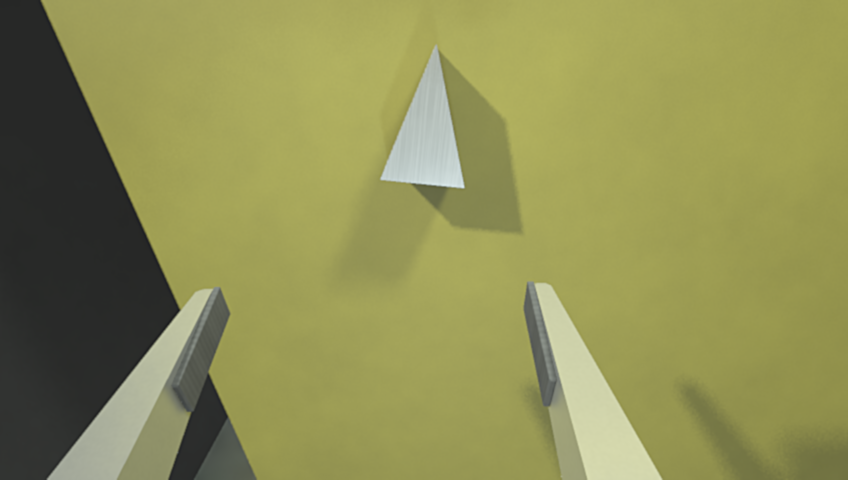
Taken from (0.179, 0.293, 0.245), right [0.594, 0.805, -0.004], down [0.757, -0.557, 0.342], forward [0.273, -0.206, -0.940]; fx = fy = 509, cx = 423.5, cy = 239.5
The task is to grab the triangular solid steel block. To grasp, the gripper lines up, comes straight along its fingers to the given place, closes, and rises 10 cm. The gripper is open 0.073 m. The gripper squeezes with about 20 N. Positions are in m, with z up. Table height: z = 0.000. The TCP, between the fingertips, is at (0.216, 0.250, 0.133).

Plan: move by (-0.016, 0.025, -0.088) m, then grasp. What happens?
The fingers miss it, and close on air.
